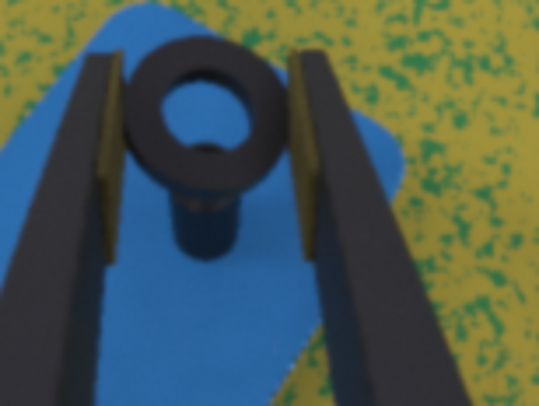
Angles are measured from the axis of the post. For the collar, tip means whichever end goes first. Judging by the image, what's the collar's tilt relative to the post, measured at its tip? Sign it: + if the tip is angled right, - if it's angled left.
-9.7°
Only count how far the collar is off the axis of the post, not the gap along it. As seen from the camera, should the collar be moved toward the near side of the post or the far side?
near
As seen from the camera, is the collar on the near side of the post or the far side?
far
